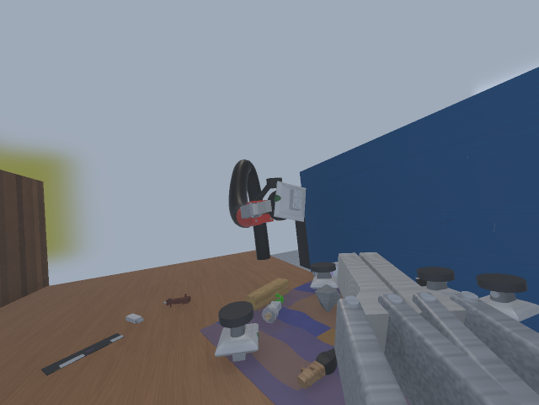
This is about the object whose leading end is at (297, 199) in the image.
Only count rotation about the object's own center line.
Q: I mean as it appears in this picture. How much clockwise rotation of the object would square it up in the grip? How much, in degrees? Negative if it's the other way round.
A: -15
